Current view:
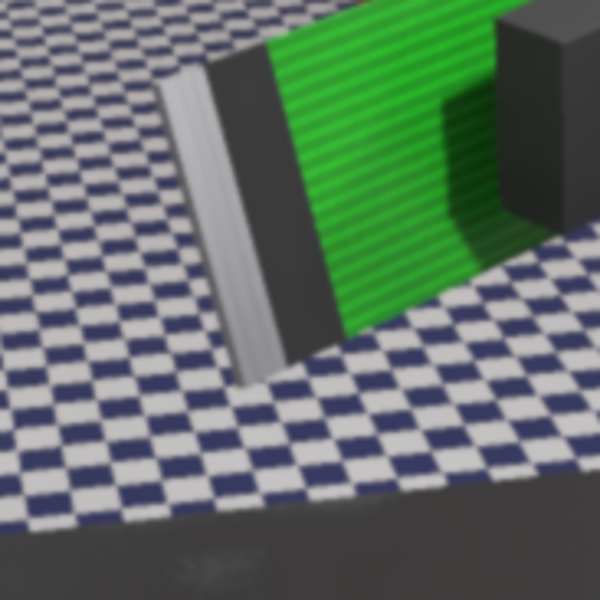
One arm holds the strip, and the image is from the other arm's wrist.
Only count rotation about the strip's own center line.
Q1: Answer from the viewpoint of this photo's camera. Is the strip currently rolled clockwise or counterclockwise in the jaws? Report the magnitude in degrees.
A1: counterclockwise, 21 degrees
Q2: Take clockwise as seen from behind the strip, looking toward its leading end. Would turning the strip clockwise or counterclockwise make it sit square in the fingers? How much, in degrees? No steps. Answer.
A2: counterclockwise, 21 degrees
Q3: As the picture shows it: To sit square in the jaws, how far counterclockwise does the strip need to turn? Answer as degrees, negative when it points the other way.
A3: -21
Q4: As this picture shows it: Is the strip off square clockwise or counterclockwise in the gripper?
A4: counterclockwise
